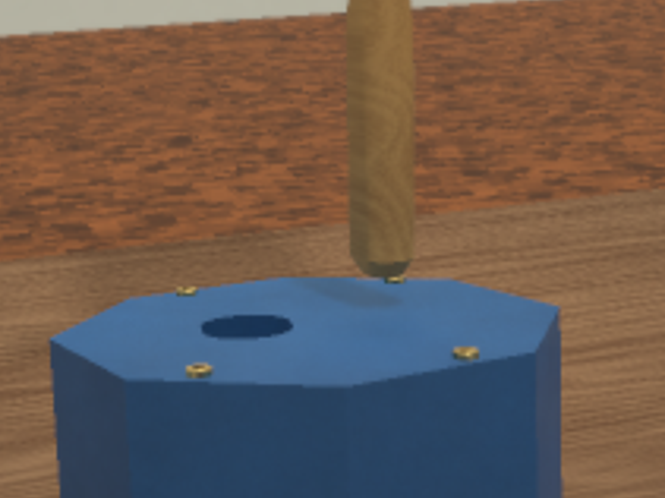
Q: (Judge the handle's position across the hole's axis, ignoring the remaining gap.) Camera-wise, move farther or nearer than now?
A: Nearer
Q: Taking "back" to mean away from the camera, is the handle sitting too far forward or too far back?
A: too far back
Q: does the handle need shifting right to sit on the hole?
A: no
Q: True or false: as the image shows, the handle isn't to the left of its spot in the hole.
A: True
